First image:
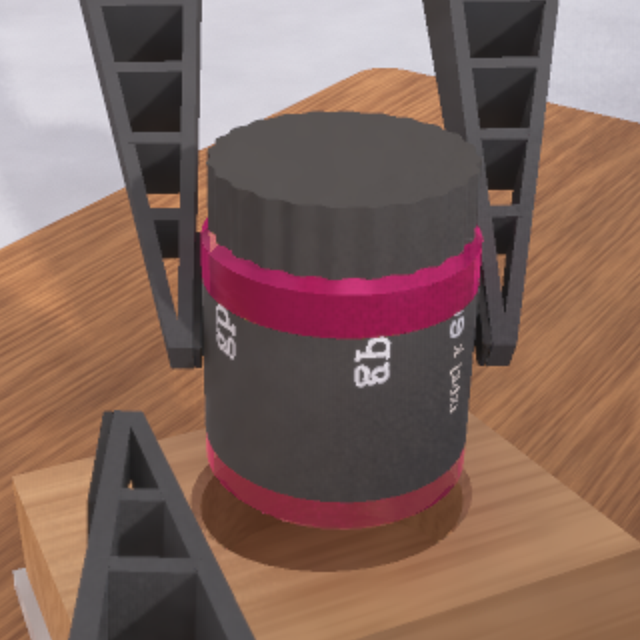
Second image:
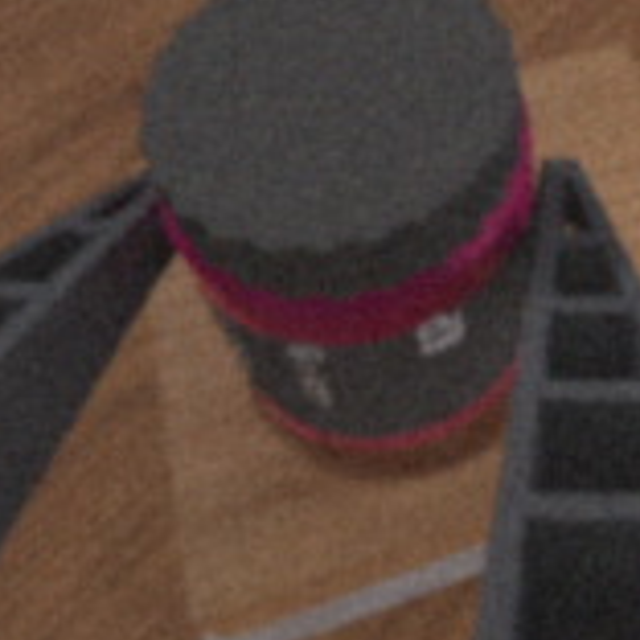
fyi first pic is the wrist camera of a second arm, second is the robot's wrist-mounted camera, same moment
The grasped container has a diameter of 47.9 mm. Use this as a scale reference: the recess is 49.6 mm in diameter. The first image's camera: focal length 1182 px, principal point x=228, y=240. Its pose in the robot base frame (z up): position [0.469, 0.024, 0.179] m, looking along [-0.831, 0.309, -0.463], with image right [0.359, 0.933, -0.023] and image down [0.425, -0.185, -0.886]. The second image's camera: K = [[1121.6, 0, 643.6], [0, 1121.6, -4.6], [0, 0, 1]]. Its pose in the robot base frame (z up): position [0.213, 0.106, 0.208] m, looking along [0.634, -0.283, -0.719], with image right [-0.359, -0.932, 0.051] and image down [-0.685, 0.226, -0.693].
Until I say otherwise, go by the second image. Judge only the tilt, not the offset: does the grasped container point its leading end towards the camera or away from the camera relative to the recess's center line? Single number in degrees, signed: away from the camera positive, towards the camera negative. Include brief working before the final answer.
If it were straight, the grasped container would be seen about 21° from end-on
It's seen about 27° from end-on
Its tail end leans 27 - 21 = 6° away from the camera, so its leading end points towards the camera
Final answer: -6

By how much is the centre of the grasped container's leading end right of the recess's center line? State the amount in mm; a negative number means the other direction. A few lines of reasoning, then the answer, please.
Leading end at x=394, y=305, recess at x=404, y=315
Gap along the axis ≈ 6.8 mm
Pushed straight in, it lands at x=397, y=319
Its miss has a component of 8.2 px left
Scale that way ≈ 6.19 px/mm
Offset = 8.2 / 6.19 = 1.3 mm
Final answer: -1.3

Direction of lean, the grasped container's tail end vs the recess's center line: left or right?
left

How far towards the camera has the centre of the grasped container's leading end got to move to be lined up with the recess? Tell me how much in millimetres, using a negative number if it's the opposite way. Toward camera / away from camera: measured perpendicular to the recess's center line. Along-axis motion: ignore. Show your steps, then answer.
The second image: leading end at x=394, y=305, recess at x=404, y=315
The first image: leading end at x=333, y=454, recess at x=329, y=488
Let g be the gap along the axis, d the offset away from the second image's camera, and s the offset to the right in the second image
s ≈ -1.3 mm
In the second image it looks 2.0 mm out along the axis: 0.34 g + 0.94 d + 0.01 s = 2.0
In the first image it looks 6.2 mm out along the axis: 0.86 g - 0.48 d - 0.18 s = 6.2
Solving: g = 6.8 mm, d = -0.3 mm
Final answer: -0.3
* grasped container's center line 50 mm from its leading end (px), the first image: x=340, y=210
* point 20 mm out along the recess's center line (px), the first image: x=324, y=393
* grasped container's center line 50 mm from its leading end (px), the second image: x=345, y=130
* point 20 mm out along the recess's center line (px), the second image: x=396, y=270
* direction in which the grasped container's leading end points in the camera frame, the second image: [-0.04, 0.66, 0.75]
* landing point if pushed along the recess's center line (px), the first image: x=335, y=486

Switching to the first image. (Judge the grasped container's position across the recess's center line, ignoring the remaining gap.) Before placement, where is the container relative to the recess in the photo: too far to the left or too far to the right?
It's too far to the right.

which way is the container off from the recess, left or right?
right
